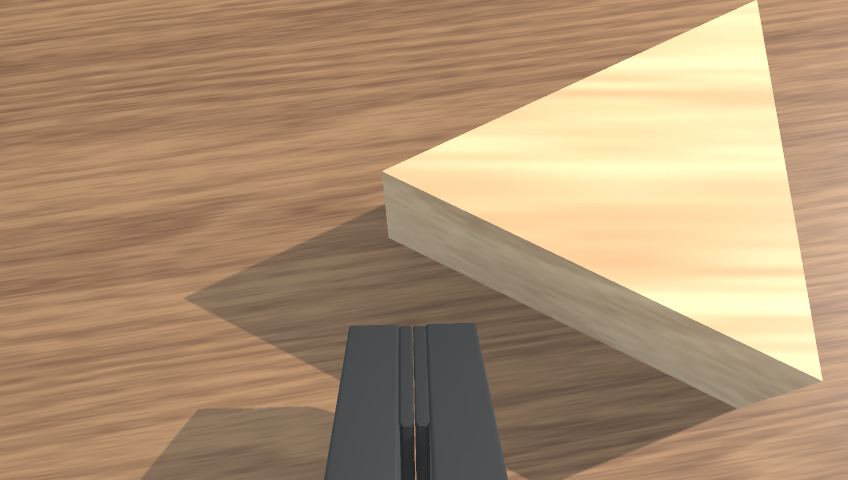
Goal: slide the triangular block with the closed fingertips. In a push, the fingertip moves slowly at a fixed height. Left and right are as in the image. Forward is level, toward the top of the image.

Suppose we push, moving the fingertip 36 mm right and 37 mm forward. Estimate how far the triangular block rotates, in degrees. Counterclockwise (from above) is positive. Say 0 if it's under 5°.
-24
